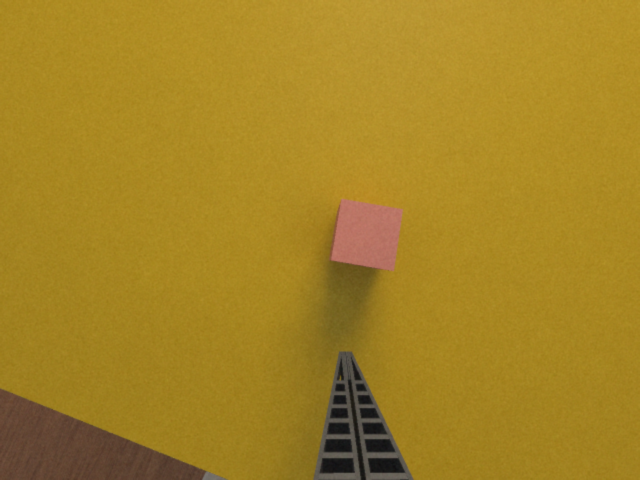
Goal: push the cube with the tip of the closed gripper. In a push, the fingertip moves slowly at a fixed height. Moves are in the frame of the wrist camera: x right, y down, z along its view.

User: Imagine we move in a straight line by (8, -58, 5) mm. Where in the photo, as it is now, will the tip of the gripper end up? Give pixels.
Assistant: (358, 257)

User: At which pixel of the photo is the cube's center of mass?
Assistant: (362, 237)

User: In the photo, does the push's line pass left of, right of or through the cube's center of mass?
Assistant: Through it

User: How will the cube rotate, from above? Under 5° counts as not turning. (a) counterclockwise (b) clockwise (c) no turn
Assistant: c
